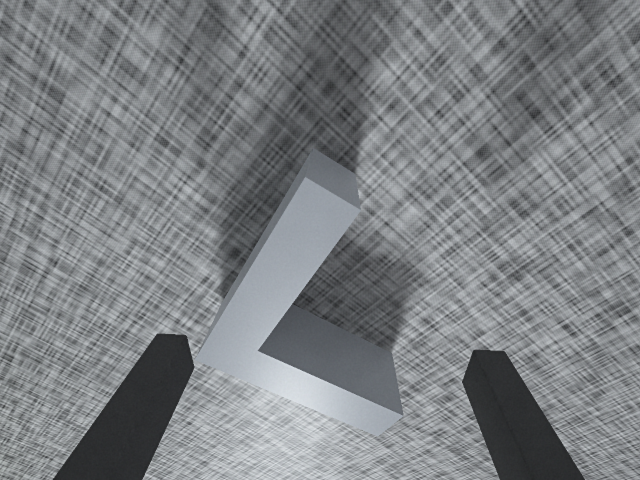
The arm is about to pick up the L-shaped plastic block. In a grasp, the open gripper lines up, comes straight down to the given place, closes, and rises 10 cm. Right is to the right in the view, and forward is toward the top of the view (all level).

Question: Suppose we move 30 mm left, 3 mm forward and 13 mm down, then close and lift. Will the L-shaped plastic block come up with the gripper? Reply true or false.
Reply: true

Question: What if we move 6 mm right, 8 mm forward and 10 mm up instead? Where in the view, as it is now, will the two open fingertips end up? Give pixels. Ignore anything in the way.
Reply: (194, 361) and (510, 378)

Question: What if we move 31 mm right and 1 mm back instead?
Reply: (287, 358) and (568, 372)

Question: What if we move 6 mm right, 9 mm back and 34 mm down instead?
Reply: (240, 303) and (446, 313)
